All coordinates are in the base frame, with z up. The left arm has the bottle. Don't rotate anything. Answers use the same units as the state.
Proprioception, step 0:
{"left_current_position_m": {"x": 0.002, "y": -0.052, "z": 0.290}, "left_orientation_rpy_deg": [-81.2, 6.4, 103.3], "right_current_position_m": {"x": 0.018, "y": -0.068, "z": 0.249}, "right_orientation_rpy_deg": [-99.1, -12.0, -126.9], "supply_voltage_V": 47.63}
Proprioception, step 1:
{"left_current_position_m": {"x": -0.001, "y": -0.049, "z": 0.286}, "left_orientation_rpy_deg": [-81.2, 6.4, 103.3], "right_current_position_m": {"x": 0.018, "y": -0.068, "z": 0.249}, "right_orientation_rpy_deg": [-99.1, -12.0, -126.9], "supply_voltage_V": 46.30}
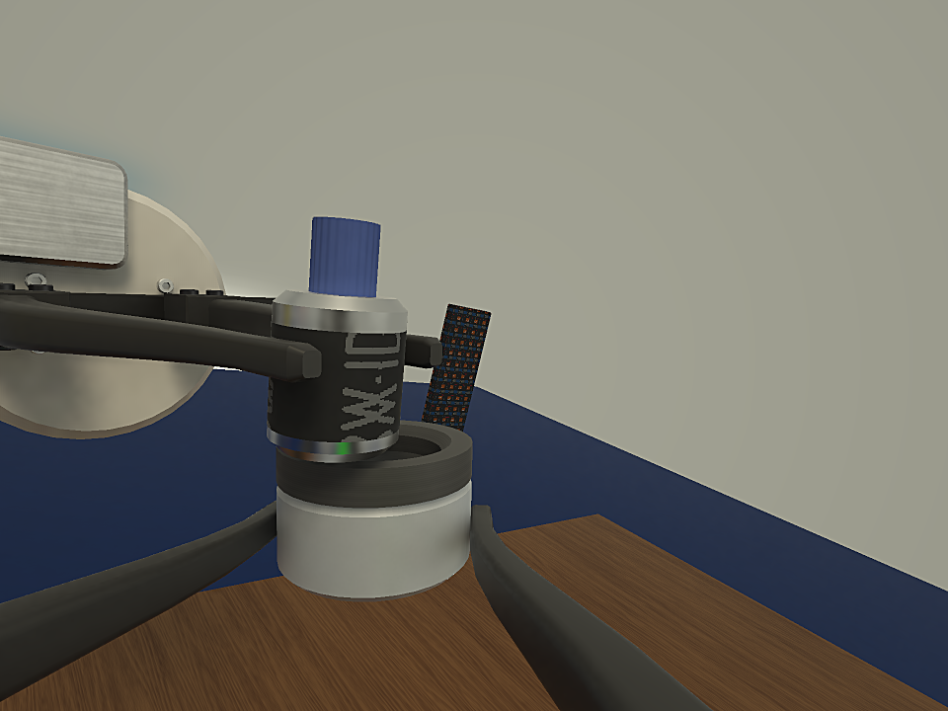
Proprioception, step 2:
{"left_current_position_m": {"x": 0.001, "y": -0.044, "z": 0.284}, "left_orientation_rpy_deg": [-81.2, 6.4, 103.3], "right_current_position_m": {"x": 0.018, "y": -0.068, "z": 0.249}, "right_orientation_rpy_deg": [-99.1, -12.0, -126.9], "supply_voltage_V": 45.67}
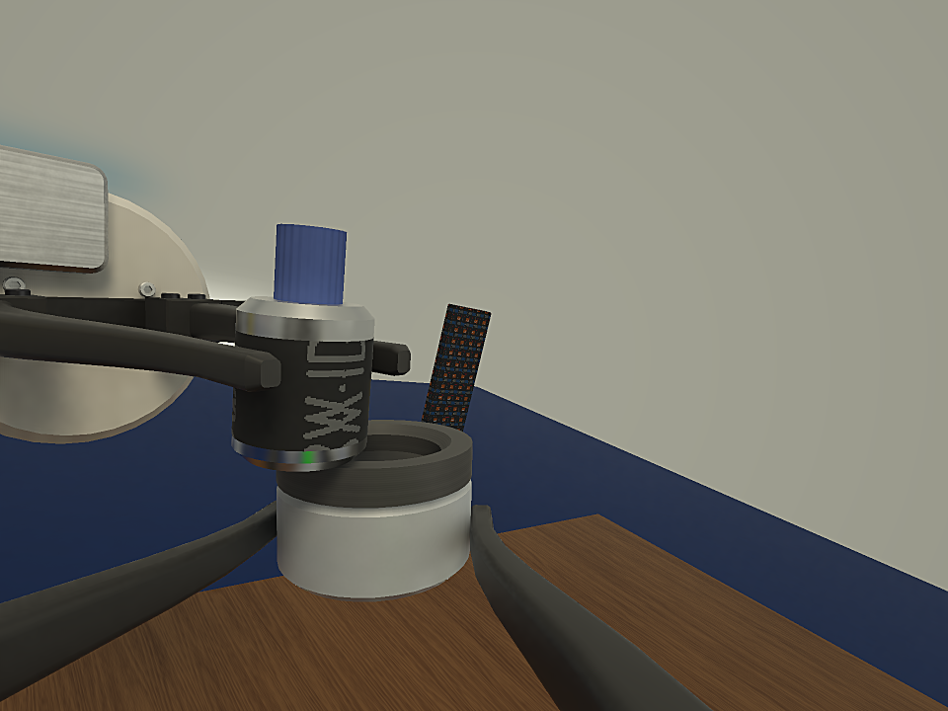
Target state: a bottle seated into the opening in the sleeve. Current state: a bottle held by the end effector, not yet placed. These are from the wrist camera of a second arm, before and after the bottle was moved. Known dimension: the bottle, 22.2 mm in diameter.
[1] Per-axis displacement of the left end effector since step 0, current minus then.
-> {"x": -0.001, "y": 0.008, "z": -0.006}
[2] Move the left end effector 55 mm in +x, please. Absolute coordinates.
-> {"x": 0.056, "y": -0.044, "z": 0.284}
